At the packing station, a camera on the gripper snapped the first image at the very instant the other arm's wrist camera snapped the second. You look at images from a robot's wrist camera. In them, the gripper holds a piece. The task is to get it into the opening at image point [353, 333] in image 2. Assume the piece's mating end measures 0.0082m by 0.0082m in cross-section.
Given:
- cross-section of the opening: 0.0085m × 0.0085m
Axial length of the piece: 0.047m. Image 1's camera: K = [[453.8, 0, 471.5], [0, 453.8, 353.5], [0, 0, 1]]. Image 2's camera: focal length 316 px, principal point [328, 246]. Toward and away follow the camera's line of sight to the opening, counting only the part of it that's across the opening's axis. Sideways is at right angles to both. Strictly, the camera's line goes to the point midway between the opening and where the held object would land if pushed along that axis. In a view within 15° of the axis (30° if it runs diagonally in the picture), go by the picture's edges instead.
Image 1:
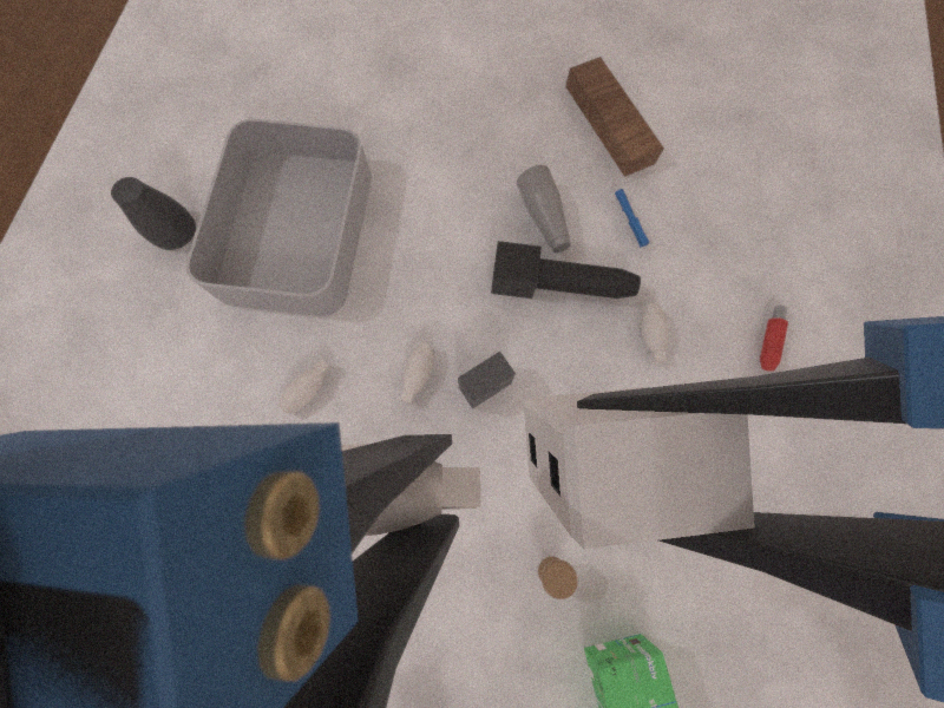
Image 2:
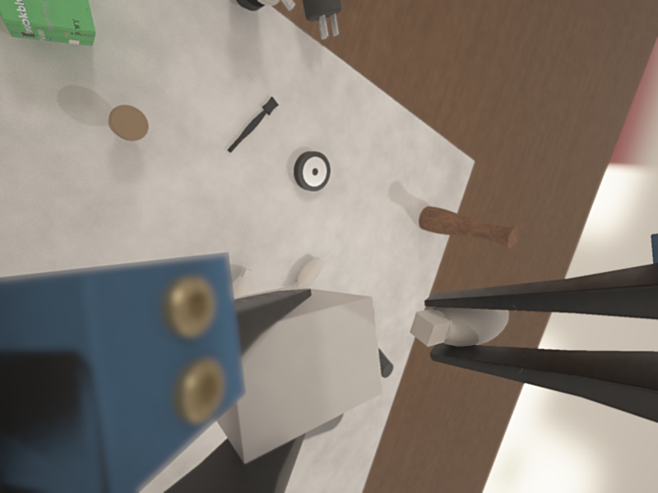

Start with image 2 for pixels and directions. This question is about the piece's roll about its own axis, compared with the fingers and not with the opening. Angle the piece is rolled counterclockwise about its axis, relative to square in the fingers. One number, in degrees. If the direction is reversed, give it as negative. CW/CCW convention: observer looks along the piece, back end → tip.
24

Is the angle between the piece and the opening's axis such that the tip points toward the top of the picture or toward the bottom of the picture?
Up

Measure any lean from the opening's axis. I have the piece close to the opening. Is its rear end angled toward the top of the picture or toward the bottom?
Bottom

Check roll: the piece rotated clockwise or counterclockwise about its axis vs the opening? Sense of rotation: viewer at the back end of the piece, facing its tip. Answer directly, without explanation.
Counterclockwise

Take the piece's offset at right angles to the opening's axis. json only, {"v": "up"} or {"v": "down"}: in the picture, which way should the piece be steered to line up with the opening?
{"v": "up"}

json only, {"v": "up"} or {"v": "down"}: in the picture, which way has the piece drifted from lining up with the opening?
{"v": "down"}

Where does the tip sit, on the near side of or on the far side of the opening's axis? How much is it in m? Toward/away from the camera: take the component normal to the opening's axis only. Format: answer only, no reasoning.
0.0091 m to the near side
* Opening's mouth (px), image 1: [554, 473]
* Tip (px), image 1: [478, 488]
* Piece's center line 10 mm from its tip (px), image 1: [434, 488]
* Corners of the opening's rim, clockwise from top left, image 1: [548, 452], [557, 460], [560, 495], [551, 484]
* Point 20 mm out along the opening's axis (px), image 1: [475, 481]
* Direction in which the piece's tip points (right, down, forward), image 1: [1.00, 0.02, 0.08]
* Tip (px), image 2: [421, 329]
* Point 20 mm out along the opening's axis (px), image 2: [396, 318]
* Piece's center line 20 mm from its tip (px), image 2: [457, 320]
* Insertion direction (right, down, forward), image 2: [-0.82, 0.11, -0.57]
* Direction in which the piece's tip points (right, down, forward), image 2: [-0.82, 0.00, -0.57]
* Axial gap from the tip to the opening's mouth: 0.0201 m
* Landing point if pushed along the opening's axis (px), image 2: [377, 346]
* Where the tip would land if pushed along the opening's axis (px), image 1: [565, 478]
